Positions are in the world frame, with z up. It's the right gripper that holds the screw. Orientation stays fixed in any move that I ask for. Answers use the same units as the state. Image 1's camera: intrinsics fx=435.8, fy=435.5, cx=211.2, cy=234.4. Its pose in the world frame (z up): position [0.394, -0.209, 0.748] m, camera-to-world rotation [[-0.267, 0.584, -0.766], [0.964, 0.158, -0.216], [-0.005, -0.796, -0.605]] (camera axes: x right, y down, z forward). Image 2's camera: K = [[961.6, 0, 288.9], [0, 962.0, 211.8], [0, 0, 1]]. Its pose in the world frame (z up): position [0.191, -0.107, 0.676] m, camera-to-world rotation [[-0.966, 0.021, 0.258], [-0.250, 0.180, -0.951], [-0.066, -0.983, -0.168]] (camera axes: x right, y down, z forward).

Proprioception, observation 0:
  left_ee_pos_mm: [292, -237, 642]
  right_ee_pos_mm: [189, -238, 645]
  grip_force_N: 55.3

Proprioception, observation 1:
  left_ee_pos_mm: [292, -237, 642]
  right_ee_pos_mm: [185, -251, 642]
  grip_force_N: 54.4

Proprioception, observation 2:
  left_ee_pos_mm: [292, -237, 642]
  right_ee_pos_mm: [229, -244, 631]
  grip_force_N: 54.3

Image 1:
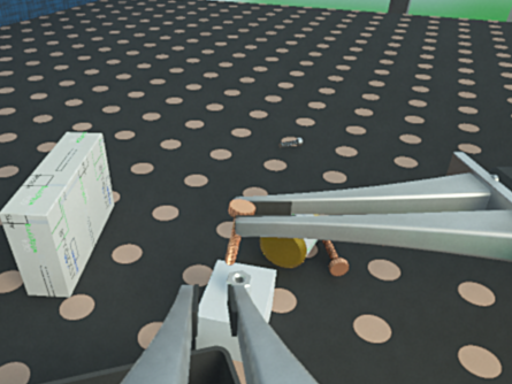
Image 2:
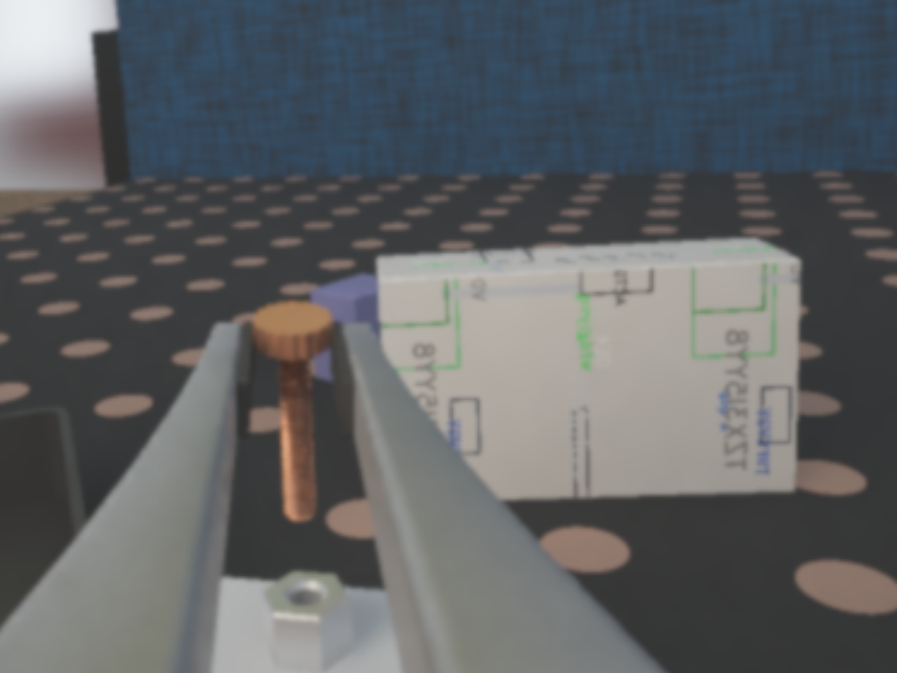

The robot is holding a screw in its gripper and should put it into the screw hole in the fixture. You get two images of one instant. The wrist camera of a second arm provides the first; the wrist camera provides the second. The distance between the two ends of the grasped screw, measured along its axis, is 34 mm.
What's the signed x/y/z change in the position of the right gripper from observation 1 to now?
[44, 7, -11]

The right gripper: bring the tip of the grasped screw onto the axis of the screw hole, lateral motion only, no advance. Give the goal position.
[228, -239, 631]

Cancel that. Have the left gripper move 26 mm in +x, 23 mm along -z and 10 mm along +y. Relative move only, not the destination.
[26, 10, -23]

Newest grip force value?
54.3 N
